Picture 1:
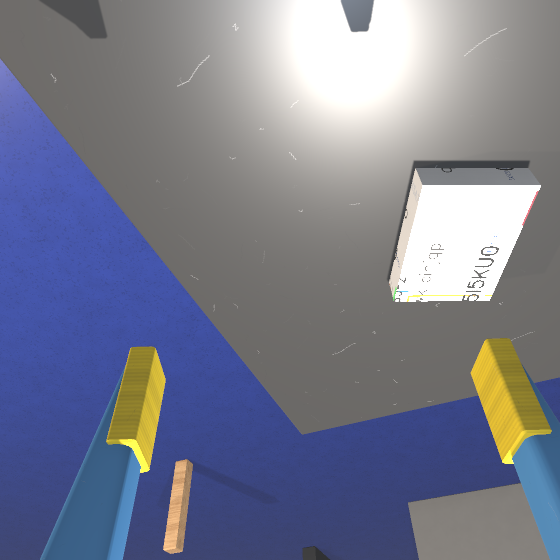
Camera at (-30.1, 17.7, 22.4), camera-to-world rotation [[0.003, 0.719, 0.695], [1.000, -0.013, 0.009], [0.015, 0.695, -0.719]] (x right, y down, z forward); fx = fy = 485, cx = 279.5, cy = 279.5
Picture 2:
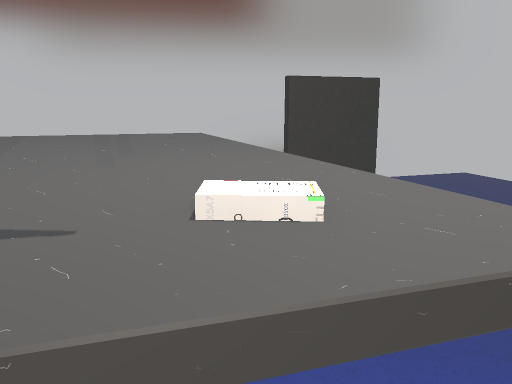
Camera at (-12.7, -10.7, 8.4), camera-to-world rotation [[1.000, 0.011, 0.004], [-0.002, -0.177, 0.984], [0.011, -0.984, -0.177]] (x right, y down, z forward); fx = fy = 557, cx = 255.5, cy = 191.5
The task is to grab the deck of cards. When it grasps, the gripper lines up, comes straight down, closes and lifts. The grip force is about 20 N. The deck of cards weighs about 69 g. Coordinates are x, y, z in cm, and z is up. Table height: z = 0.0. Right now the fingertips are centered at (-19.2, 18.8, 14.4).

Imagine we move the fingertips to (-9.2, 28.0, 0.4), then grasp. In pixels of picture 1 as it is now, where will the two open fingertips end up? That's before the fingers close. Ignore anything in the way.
(371, 274) and (510, 271)

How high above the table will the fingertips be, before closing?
0.4 cm

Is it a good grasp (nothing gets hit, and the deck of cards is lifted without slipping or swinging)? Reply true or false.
true

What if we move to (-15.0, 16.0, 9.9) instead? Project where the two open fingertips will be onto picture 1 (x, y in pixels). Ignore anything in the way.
(127, 336) and (344, 331)

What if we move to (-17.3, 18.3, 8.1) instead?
(182, 263) and (403, 257)
